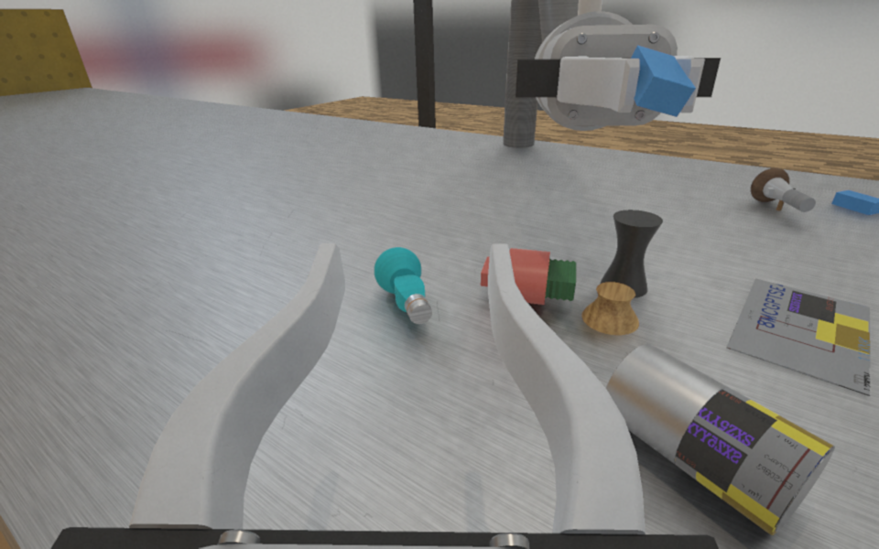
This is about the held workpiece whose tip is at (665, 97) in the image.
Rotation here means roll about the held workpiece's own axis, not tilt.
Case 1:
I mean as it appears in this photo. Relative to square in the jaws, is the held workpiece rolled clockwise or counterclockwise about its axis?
clockwise

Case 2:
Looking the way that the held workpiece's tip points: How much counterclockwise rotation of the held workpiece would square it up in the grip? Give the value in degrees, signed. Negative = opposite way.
-16
